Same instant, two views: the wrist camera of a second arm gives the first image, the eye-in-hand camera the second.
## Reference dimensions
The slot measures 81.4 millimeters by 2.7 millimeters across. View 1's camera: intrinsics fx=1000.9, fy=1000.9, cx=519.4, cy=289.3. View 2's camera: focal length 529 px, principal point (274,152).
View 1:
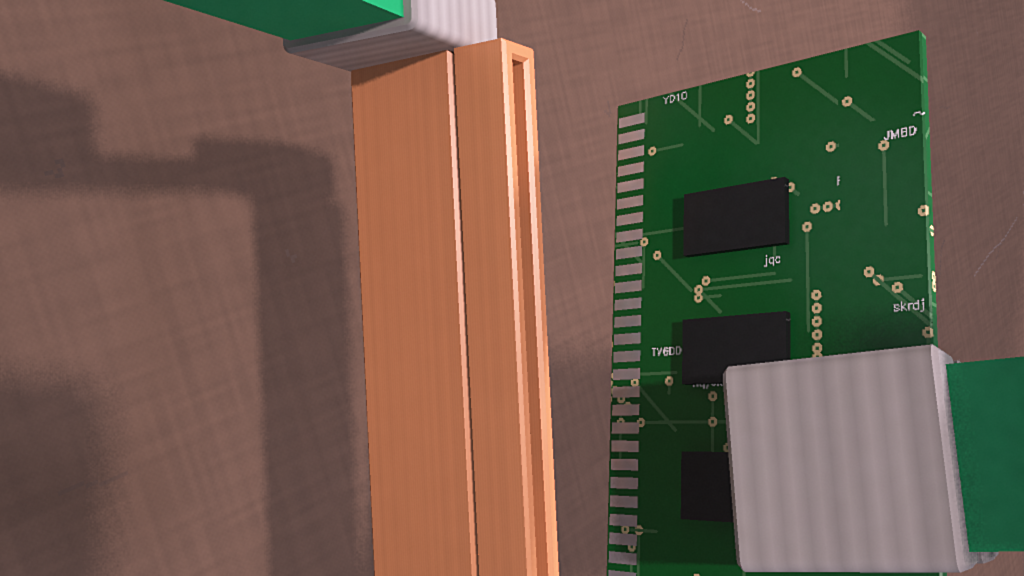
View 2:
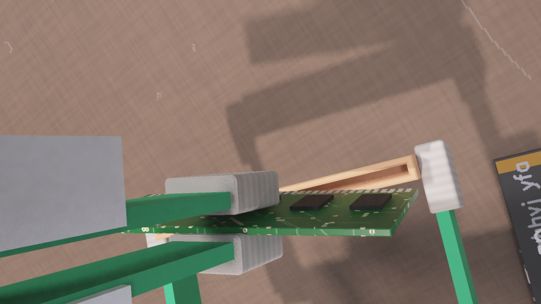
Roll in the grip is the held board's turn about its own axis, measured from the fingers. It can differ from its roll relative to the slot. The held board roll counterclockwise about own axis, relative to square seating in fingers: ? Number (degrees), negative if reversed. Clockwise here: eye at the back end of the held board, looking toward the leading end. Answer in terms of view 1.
-1

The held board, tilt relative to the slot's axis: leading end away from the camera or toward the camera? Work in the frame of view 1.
away

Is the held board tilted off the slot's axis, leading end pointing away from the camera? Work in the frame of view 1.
yes

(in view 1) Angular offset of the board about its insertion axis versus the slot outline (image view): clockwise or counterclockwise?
clockwise

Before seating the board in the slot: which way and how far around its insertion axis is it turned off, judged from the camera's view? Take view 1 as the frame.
clockwise 12°

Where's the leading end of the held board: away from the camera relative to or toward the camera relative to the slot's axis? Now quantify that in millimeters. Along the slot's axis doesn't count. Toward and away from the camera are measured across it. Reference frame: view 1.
away, 3 mm

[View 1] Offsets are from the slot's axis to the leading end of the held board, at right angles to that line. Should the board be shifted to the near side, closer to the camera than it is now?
Yes

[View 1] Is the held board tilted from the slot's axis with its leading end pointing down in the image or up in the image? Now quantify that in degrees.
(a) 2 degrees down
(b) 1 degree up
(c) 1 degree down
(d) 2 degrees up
a

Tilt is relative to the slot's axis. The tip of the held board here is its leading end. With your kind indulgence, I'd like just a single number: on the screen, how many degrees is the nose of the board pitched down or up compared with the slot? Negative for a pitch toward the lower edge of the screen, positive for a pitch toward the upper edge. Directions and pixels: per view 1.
-2°
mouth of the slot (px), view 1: (537,411)
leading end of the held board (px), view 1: (612,445)
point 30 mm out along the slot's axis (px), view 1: (795,417)
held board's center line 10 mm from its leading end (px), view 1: (690,445)
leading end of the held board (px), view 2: (269,194)
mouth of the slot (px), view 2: (270,201)
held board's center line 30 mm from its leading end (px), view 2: (216,223)
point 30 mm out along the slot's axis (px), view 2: (222,214)
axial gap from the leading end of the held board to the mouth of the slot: 8 mm
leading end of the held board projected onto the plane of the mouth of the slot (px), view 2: (280,191)
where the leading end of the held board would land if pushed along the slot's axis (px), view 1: (548,442)
